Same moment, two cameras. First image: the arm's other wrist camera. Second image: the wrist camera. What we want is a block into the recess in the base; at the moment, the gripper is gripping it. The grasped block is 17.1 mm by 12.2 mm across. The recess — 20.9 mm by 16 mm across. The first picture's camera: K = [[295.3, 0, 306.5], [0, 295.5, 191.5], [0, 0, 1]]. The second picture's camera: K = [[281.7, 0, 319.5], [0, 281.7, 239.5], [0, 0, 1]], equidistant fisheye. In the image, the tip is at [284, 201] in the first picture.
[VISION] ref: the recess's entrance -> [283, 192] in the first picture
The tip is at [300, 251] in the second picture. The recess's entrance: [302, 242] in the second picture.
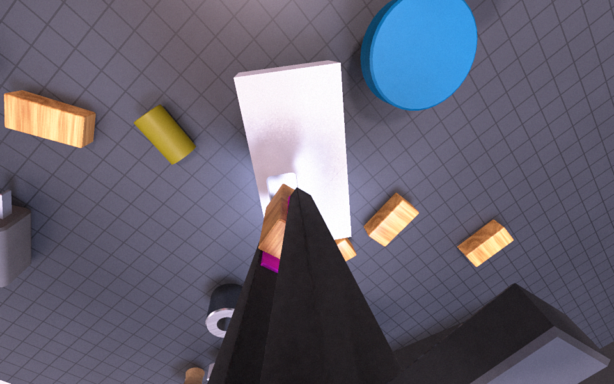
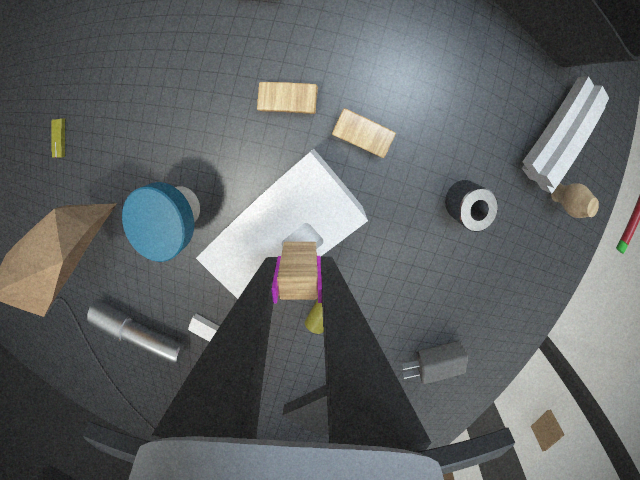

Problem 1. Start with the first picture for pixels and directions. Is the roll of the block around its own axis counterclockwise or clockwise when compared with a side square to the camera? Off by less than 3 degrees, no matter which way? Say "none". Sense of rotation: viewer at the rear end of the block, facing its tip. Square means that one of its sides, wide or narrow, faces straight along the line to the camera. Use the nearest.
Clockwise

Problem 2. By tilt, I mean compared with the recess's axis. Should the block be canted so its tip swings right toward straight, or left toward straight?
Left

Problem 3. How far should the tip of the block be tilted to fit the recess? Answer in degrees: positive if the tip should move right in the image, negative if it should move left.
-6°

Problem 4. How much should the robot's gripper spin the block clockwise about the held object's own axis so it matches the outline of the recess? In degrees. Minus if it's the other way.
-40

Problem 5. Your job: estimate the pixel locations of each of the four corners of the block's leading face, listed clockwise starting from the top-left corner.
[283, 183], [302, 194], [285, 218], [266, 207]

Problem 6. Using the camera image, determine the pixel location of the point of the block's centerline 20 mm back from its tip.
[282, 223]

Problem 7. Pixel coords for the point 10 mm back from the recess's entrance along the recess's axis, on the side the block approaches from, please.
[284, 201]

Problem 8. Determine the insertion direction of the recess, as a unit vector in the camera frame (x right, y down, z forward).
[-0.13, -0.44, 0.89]

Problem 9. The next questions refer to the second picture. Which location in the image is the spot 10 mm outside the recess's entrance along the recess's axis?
[300, 250]

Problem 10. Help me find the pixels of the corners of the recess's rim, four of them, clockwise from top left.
[279, 243], [306, 220], [325, 241], [298, 262]

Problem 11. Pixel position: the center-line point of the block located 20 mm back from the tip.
[298, 272]

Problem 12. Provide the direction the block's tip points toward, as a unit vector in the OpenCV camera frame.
[-0.03, -0.45, 0.89]

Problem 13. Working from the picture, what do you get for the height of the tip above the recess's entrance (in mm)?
11.0

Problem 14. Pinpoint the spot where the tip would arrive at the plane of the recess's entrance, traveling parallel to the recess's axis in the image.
[302, 243]

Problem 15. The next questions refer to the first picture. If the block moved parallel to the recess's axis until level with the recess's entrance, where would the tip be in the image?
[283, 191]

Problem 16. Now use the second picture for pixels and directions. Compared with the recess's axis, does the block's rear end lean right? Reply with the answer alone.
Yes

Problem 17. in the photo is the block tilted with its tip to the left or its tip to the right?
left
